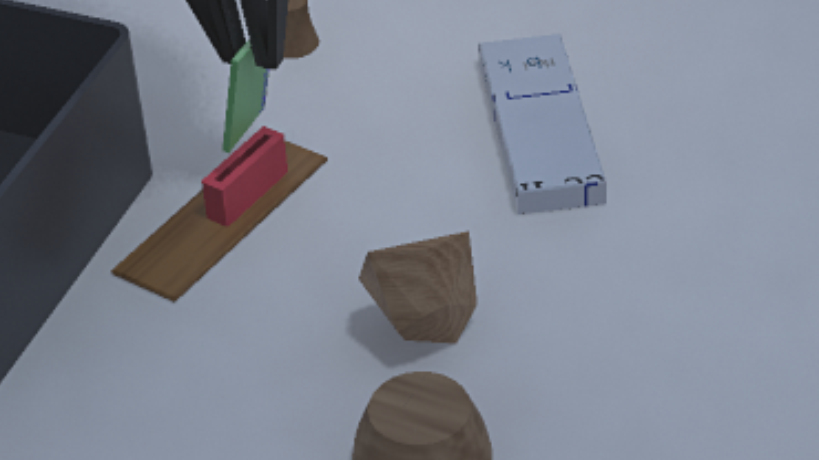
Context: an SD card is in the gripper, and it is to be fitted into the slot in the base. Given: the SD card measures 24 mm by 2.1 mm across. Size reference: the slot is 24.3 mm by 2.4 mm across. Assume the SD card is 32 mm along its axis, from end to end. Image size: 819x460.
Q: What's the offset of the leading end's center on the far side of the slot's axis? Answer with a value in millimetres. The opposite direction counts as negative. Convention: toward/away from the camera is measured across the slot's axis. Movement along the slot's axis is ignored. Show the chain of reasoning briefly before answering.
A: Leading end at [243, 129], slot at [243, 157]
Gap along the axis ≈ 9.1 mm
Pushed straight in, it lands at [246, 154]
Its miss has a component of 2.7 px away from the camera
Scale that way ≈ 2.17 px/mm
Offset = 2.7 / 2.17 = 1.2 mm
So: +1.2

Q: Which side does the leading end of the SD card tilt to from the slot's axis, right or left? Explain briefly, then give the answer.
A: Leading end at [243, 129]
20 mm back along its center line: [249, 73]
If it were straight, that would be at [236, 72]
The difference has a component of 13.0 px right
At about 3.59 px/mm, that's 13.0 / 3.59 = 3.6 mm
Its back end leans asin(3.6 / 20) = 10° that way, so its leading end points left
So: Left

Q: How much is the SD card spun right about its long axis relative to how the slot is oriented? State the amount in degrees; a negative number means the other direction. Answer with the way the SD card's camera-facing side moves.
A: +12

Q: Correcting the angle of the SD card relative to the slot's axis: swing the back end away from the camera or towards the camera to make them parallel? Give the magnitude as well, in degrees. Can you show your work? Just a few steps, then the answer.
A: Leading end at [243, 129]
20 mm back along its center line: [249, 73]
If it were straight, that would be at [236, 72]
The difference has a component of 1.3 px towards the camera
At about 2.15 px/mm, that's 1.3 / 2.15 = 0.6 mm
Its back end leans asin(0.6 / 20) = 2° that way, so its leading end points away from the camera
So: 2 degrees away
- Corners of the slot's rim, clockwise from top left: [214, 179], [265, 133], [271, 136], [220, 182]
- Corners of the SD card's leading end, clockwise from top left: [258, 106], [264, 108], [228, 153], [222, 151]
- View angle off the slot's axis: 52 degrees
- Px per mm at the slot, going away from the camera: 2.2
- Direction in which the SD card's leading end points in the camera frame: [-0.15, 0.69, 0.71]
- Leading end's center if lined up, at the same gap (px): [240, 132]
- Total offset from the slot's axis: 1.7 mm
